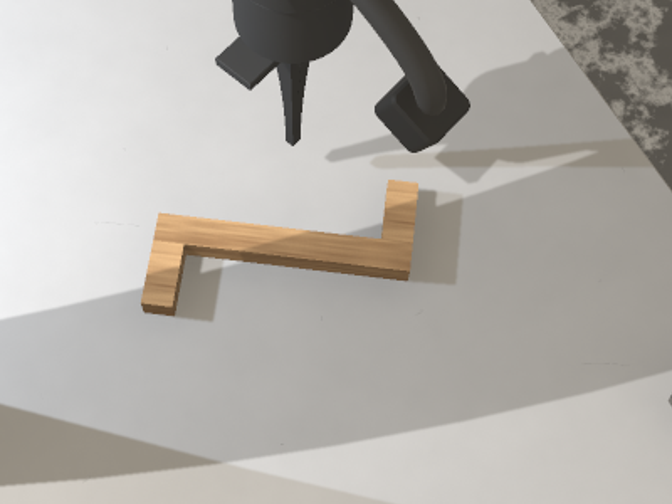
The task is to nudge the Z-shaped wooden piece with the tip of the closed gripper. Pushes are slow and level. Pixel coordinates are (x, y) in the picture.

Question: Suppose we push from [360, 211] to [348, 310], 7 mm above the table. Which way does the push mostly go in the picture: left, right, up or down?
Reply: down

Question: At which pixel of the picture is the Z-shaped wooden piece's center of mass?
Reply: [283, 247]

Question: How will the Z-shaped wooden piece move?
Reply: It slides, and turns clockwise by about 25° (seen from above).
